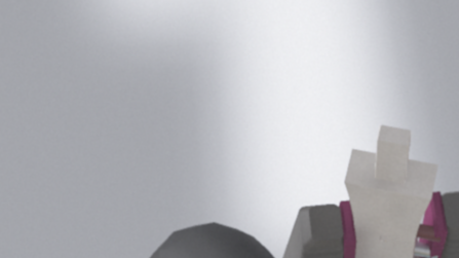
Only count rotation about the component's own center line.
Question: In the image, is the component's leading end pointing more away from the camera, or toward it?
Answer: toward
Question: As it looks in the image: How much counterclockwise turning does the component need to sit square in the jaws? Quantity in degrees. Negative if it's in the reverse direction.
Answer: 19
